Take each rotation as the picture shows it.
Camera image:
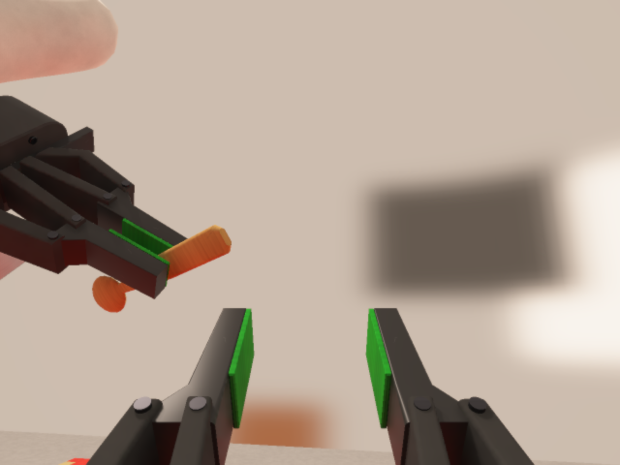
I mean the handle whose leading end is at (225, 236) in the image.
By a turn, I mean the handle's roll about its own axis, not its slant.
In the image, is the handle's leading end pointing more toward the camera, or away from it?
Toward
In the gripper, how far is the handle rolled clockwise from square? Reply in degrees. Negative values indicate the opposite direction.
+15
